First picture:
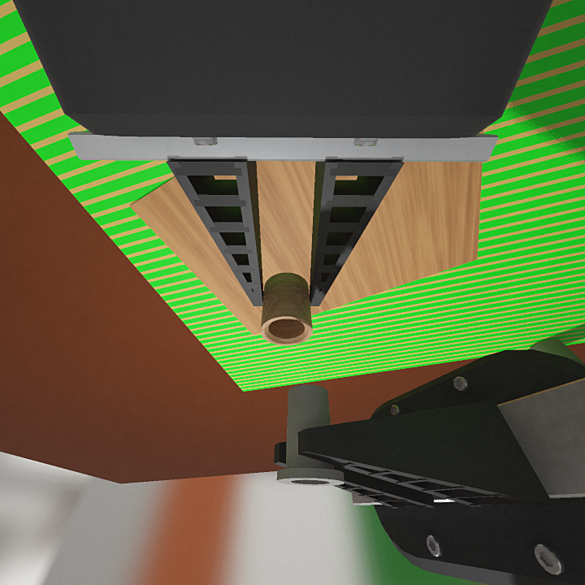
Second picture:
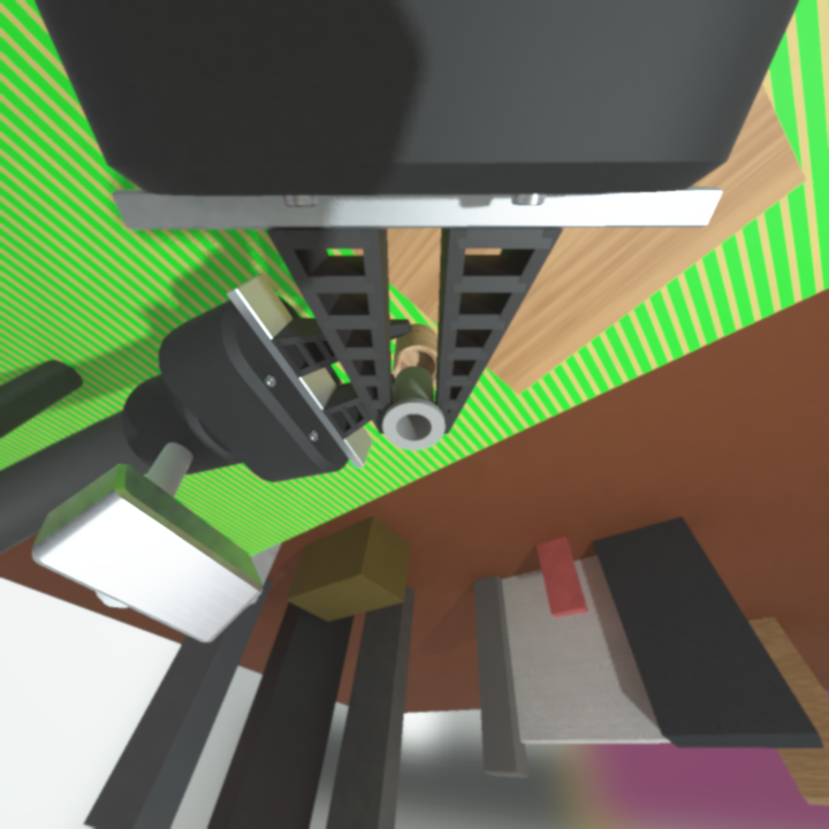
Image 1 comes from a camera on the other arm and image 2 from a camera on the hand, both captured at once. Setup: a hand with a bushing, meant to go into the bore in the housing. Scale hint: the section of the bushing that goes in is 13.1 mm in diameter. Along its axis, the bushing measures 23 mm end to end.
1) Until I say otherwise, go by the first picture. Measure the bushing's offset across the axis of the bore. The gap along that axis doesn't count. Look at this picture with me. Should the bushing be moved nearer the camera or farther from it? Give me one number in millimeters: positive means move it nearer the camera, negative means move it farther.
+1.6 mm

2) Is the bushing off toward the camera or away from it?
away

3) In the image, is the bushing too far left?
No

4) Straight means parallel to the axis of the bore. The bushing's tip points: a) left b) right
b

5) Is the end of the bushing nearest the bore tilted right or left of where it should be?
right

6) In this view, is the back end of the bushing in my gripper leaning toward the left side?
Yes
